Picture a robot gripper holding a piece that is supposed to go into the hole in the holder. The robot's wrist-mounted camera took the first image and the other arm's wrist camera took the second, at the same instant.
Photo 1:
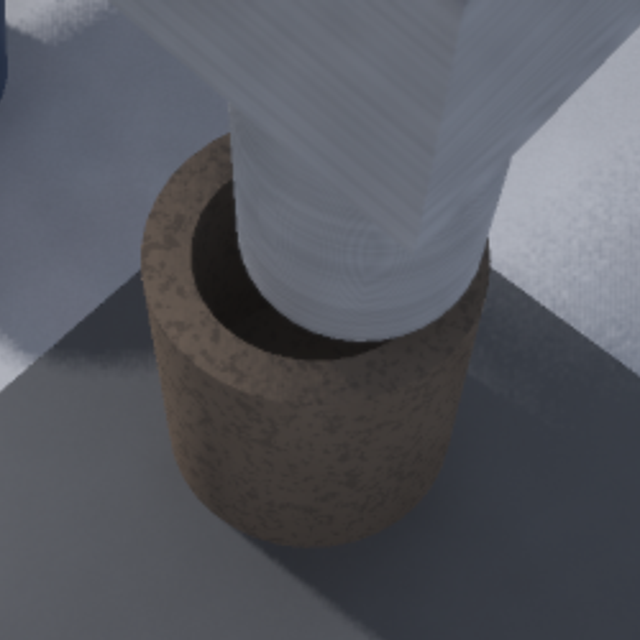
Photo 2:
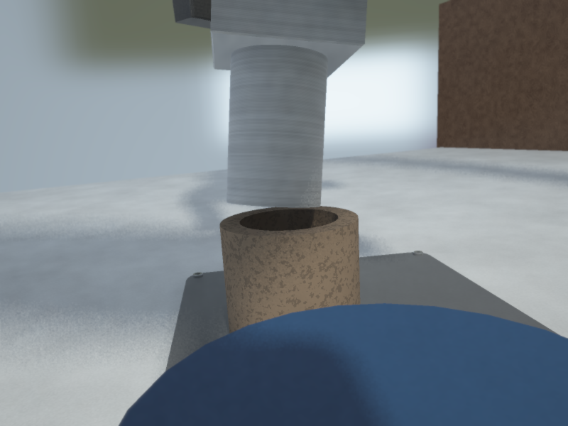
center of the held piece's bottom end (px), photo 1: (361,225)
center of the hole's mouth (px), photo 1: (315,253)
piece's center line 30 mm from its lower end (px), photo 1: (379,61)
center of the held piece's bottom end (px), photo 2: (273,203)
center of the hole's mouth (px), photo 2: (288,218)
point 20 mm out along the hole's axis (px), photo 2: (285,155)
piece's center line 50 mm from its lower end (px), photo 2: (280,43)
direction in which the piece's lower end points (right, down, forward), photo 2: [-0.04, 0.99, 0.10]
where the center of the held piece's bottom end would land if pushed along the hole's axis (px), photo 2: (274,217)
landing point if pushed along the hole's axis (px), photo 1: (359,249)

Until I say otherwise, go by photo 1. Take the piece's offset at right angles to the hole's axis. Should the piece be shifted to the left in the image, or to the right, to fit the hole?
It should be shifted to the left.

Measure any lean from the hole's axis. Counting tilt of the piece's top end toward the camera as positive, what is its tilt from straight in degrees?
9°
